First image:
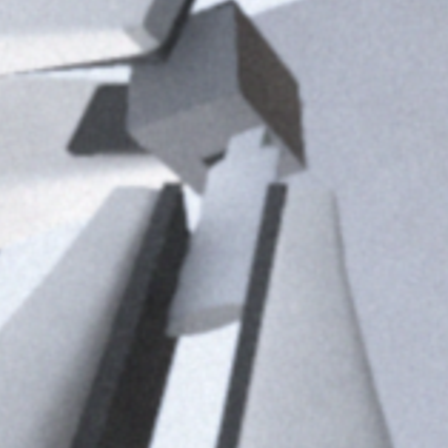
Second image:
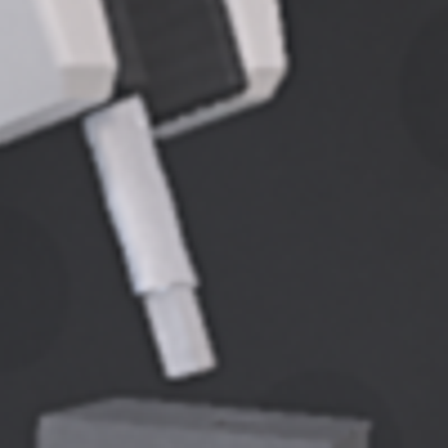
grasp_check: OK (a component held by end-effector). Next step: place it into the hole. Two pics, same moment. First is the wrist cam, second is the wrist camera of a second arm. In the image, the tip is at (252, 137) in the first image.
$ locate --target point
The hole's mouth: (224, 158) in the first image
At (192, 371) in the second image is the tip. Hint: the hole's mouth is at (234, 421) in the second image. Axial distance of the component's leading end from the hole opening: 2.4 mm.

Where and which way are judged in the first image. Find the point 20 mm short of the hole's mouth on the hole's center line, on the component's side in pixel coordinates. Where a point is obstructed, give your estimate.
(229, 293)

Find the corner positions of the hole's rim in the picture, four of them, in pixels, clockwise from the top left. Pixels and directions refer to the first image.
(201, 159), (237, 146), (248, 157), (212, 170)

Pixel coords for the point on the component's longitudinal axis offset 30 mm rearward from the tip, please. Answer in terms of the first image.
(211, 306)

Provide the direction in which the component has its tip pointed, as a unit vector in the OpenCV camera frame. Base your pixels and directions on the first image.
[-0.06, -0.61, 0.79]

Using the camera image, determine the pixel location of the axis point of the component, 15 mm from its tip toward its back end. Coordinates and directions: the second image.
(125, 152)

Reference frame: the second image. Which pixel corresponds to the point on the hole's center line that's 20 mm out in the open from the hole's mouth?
(246, 99)

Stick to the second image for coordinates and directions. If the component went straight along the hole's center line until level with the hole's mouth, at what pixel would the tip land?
(191, 406)

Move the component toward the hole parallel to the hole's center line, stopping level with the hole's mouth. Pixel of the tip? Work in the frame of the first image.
(251, 122)

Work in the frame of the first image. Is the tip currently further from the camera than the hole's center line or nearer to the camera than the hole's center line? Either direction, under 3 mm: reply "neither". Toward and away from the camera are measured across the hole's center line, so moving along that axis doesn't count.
Nearer

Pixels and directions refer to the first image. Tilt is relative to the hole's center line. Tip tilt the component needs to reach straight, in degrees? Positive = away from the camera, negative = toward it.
-17.2°

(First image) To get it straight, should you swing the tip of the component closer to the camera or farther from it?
closer

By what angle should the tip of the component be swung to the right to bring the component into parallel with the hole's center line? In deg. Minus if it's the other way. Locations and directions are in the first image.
-9.3

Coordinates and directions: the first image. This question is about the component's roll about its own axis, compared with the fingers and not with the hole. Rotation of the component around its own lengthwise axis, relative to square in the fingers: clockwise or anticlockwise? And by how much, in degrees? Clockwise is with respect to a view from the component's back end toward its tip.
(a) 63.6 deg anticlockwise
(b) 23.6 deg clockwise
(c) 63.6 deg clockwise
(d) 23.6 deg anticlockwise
d

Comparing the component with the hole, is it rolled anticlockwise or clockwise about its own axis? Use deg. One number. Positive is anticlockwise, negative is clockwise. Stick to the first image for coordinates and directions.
-0.3

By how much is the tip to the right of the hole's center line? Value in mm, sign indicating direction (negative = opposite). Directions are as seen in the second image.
-2.8

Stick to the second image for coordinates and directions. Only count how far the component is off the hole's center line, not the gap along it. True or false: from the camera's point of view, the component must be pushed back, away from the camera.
False

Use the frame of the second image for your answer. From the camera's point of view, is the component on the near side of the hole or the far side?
The far side.
